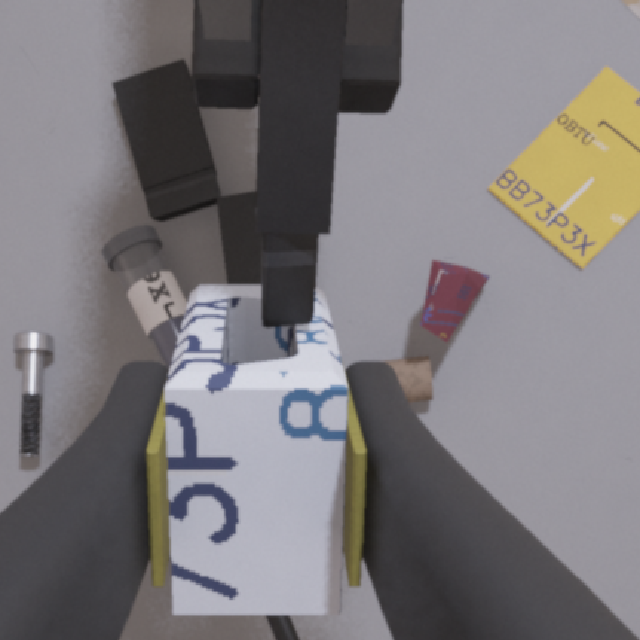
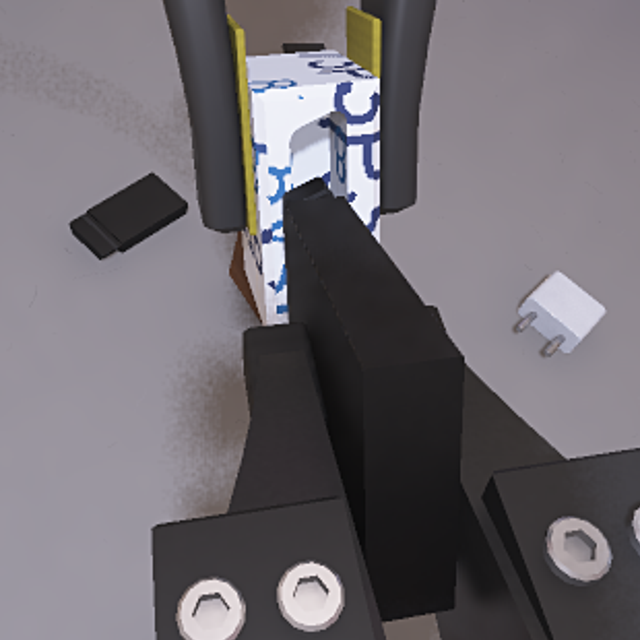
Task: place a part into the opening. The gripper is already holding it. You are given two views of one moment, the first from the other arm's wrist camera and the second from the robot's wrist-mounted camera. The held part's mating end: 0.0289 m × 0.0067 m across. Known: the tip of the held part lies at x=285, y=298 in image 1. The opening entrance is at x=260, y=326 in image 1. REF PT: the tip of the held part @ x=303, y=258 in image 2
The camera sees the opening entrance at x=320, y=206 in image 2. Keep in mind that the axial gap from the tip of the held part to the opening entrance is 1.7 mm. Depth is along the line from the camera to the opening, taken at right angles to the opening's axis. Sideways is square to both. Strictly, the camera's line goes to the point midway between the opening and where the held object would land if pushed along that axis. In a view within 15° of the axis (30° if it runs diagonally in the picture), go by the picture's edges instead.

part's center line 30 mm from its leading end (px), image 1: x=296, y=65
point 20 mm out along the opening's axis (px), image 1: x=260, y=169
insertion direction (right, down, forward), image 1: [0.00, 0.93, 0.37]
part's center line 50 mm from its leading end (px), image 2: x=388, y=446
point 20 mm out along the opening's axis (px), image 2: x=353, y=256
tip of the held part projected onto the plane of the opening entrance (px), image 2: x=301, y=254
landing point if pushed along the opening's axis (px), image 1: x=285, y=310
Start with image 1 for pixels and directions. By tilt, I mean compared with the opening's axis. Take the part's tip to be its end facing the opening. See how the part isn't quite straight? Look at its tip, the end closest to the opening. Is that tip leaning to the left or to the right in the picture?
Left
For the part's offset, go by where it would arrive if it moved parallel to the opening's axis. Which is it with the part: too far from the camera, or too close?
Too far from the camera, 8 mm.
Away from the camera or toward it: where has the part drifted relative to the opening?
Away from it
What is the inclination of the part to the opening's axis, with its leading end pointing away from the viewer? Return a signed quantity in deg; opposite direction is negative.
1
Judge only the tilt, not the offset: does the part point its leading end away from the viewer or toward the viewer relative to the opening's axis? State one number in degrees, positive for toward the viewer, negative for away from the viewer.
-1
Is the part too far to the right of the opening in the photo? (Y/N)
Y
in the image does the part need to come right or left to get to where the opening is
left
